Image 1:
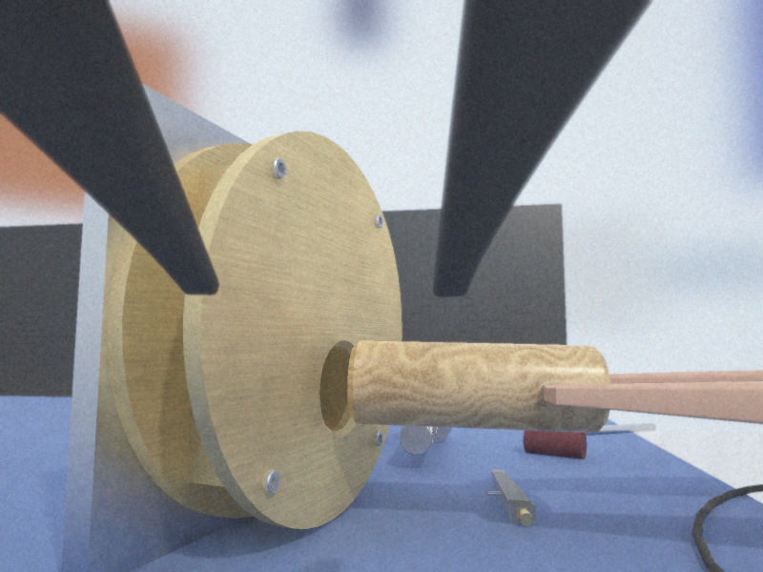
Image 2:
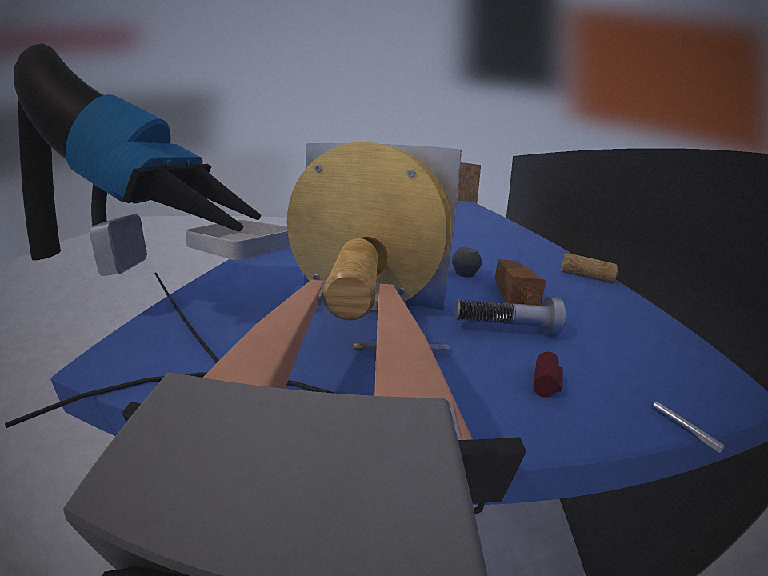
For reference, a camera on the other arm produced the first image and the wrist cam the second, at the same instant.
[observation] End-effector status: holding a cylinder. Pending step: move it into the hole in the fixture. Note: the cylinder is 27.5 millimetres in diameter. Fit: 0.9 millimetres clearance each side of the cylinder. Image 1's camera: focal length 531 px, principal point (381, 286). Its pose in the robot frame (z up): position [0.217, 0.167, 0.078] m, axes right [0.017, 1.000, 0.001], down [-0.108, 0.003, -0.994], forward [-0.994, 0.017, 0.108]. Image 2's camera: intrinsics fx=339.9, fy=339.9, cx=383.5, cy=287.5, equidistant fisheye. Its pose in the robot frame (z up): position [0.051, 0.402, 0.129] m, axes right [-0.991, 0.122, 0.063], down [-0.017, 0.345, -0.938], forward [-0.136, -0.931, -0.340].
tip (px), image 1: (353, 381)
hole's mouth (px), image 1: (343, 388)
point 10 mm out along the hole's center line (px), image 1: (369, 389)
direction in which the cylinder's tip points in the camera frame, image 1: [-0.99, -0.01, 0.10]
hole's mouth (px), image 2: (367, 258)
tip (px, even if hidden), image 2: (358, 256)
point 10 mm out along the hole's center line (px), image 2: (363, 261)
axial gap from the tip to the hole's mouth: 6.1 mm
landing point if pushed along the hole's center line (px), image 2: (361, 254)
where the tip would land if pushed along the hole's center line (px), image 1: (337, 381)
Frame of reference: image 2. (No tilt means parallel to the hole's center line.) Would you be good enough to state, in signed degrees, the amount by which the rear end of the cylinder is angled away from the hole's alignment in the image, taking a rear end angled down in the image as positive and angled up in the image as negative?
+2.3°
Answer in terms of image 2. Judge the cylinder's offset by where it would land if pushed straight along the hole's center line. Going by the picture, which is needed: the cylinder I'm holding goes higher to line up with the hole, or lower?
lower
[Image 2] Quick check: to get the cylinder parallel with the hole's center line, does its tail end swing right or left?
left
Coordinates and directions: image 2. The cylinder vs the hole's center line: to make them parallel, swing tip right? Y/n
yes
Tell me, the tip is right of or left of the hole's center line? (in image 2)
left
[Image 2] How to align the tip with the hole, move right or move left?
right
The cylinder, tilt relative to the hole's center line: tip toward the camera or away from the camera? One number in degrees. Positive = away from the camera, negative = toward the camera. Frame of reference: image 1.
-17.5
